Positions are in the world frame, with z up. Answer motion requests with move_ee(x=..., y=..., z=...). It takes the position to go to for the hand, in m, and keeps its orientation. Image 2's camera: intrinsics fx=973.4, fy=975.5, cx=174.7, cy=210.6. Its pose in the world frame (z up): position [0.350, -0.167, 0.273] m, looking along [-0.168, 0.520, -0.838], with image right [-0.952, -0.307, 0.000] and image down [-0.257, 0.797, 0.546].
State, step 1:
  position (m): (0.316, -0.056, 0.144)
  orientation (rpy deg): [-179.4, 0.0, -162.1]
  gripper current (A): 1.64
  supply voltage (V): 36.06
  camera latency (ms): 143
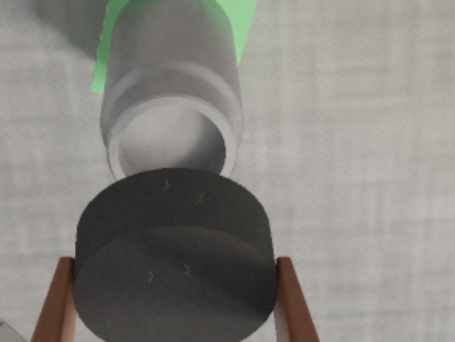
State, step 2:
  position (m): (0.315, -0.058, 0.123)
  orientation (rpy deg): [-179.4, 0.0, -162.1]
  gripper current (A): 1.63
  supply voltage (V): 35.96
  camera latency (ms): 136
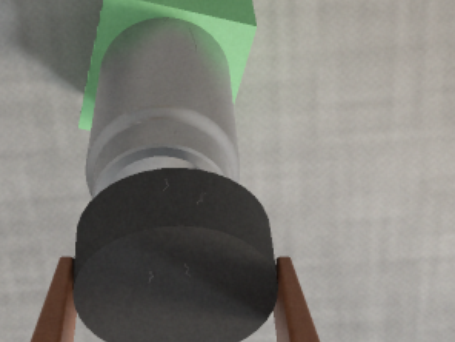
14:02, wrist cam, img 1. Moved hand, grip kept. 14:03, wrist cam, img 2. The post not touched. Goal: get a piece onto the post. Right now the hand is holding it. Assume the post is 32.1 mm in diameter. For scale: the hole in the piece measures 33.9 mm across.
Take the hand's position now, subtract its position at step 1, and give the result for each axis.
(-0.001, -0.002, -0.021)
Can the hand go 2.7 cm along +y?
move_ee(x=0.315, y=-0.031, z=0.123)
